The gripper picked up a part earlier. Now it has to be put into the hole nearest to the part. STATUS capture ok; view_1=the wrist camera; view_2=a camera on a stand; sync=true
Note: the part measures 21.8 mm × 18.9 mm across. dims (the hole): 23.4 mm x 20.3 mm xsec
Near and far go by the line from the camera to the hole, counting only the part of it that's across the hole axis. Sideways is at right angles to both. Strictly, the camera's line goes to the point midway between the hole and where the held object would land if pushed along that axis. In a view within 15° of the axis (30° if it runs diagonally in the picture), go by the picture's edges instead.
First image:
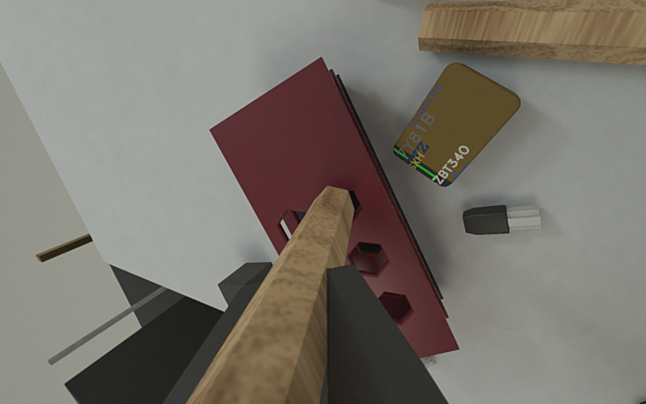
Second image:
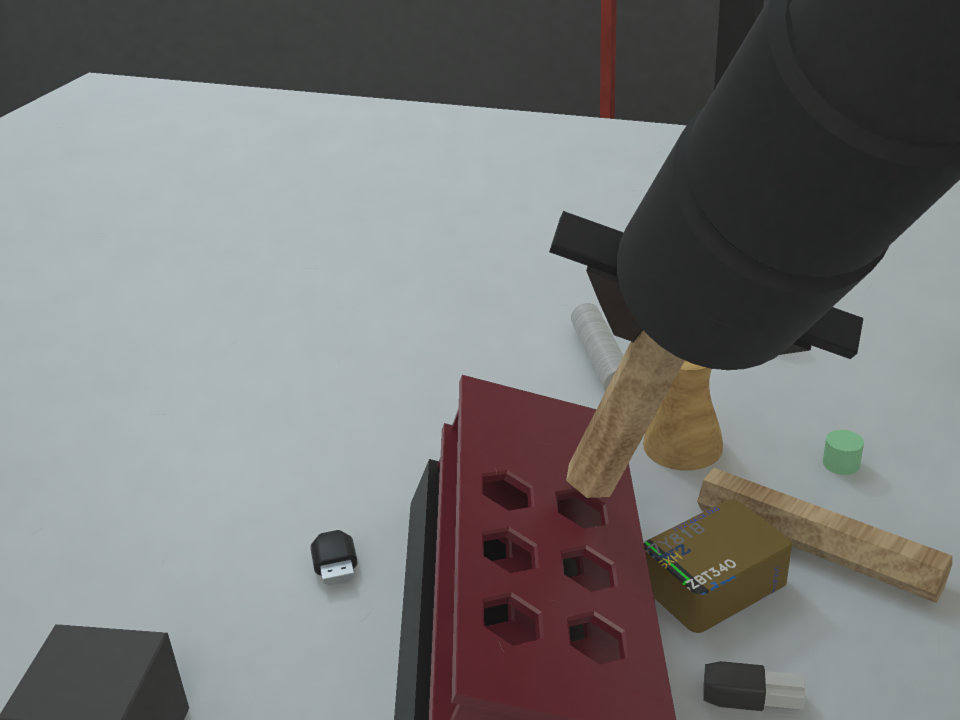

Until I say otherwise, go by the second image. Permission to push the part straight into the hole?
No. Swing the part's back end 2.1 degrees to the left and 4.2 degrees away from the viewer, pivoting on its leading end. Twist it 8.9 degrees anticlockwise, as seen from its back end. Shift the part 2.0 mm to the right and 4.7 mm toward the viewer. Then push it straight in.
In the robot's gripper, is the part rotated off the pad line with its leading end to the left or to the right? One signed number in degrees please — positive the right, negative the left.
-1.2
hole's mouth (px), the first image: (342, 207)
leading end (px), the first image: (334, 204)
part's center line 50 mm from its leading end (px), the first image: (315, 251)
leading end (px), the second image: (589, 480)
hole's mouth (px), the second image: (581, 507)
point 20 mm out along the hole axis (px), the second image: (599, 470)
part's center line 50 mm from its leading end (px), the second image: (637, 389)
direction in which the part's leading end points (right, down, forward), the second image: [-0.31, 0.75, 0.58]
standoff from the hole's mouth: 10.7 mm
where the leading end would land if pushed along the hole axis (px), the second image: (580, 499)
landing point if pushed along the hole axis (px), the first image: (337, 199)
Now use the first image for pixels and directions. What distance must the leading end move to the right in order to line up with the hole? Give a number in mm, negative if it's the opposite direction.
4.4
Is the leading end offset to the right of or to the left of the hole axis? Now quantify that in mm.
left, 4.4 mm
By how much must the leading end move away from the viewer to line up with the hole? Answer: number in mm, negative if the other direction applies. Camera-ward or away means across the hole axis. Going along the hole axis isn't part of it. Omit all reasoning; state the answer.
2.7
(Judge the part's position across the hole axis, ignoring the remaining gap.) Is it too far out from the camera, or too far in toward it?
Too far in toward the camera, 2.7 mm.
